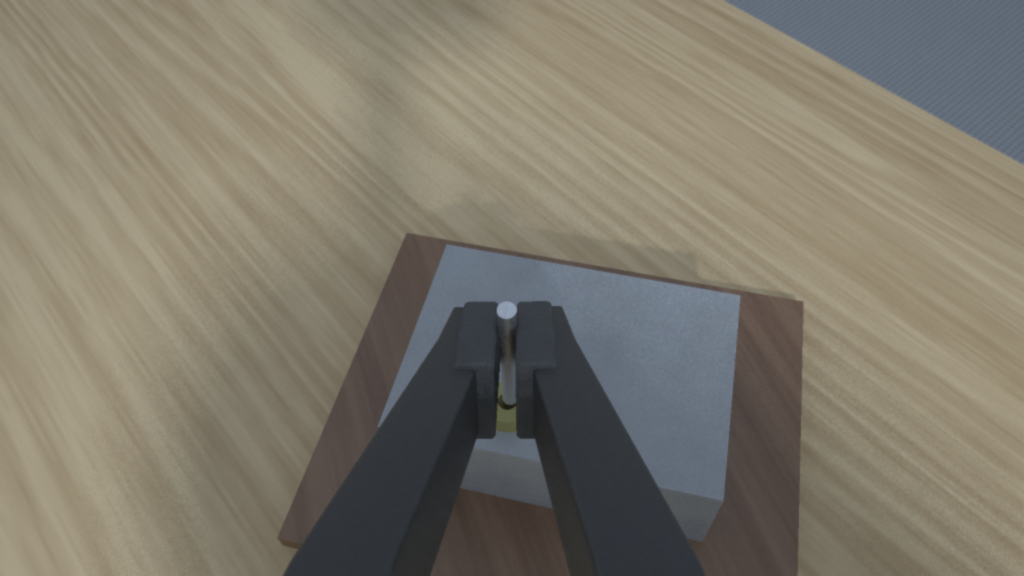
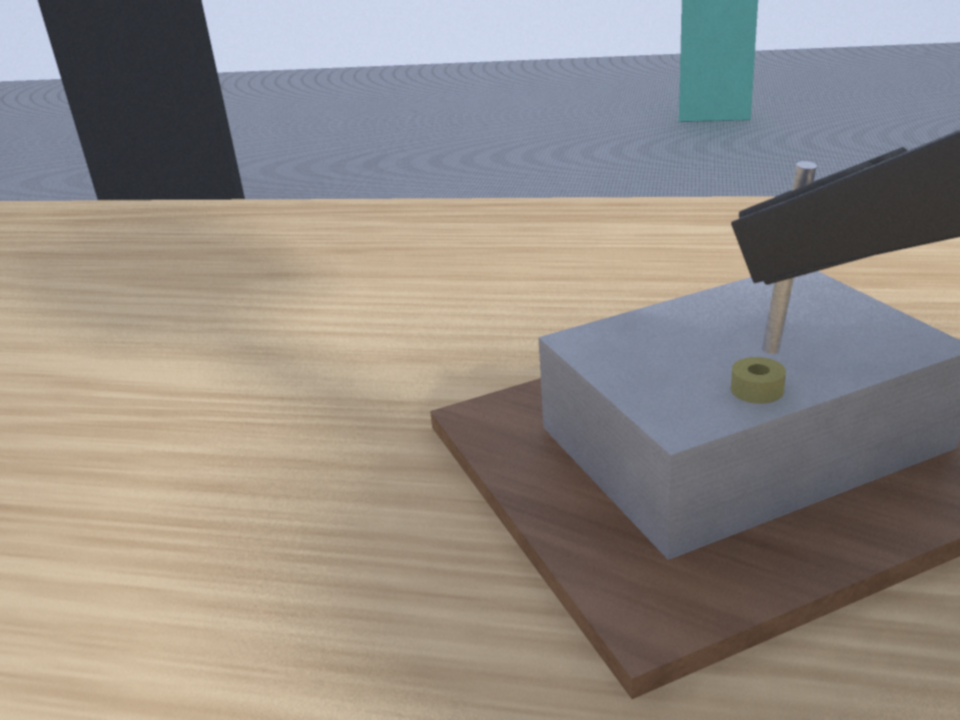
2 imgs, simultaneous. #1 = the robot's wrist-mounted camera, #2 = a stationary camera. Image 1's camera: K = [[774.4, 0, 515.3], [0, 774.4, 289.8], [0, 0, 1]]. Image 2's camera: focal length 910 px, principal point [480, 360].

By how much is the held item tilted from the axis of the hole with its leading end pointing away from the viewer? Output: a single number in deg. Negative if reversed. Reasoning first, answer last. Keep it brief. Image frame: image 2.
Leading end at [770, 349]
30 mm back along its center line: [791, 240]
If it were straight, that would be at [780, 236]
The difference has a component of 2.7 px toward the viewer
At about 1.64 px/mm, that's 2.7 / 1.64 = 1.6 mm
Its rear end leans asin(1.6 / 30) = 3° that way, so its leading end points away from the viewer
Answer: 3

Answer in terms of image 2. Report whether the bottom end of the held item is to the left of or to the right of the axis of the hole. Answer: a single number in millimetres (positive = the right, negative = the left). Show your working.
Leading end at [770, 349], hole at [758, 369]
Gap along the axis ≈ 6.4 mm
Pushed straight in, it lands at [768, 371]
Its miss has a component of 10.1 px to the right
Scale that way ≈ 4.14 px/mm
Offset = 10.1 / 4.14 = 2.4 mm
Answer: 2.4

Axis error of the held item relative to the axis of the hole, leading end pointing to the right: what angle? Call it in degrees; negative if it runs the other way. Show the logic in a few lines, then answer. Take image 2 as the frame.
Leading end at [770, 349]
30 mm back along its center line: [791, 240]
If it were straight, that would be at [780, 236]
The difference has a component of 12.1 px to the right
At about 4.55 px/mm, that's 12.1 / 4.55 = 2.7 mm
Its rear end leans asin(2.7 / 30) = 5° that way, so its leading end points to the left
Answer: -5

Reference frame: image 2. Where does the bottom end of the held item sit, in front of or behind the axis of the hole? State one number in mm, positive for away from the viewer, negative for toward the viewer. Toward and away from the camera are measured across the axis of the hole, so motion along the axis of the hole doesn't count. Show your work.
Image 2: leading end at [770, 349], hole at [758, 369]
Image 1: leading end at [510, 397], hole at [507, 401]
Let g be the gap along the axis, d the offset away from image 2's camera, and s the offset to the right in image 2
s ≈ 2.4 mm
In image 2 it looks 5.2 mm out along the axis: 0.87 g + 0.5 d = 5.2
In image 1 it looks 0.8 mm across the axis (right is positive): 0.84 d + 0.54 s = 0.8
Solving: g = 6.3 mm, d = -0.6 mm
Answer: -0.6

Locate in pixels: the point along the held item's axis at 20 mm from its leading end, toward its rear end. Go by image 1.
[508, 365]

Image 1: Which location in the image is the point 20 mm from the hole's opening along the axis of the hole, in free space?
[505, 363]

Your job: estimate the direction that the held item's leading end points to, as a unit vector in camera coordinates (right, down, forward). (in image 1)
[0.01, 0.51, 0.86]

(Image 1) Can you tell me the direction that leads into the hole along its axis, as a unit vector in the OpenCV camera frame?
[0.02, 0.60, 0.80]

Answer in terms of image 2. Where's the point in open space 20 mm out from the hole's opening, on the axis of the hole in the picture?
[764, 298]

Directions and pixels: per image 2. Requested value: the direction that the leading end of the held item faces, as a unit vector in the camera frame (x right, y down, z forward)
[0.01, 0.83, 0.56]

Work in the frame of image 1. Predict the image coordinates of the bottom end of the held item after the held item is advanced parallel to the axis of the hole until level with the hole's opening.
[510, 408]
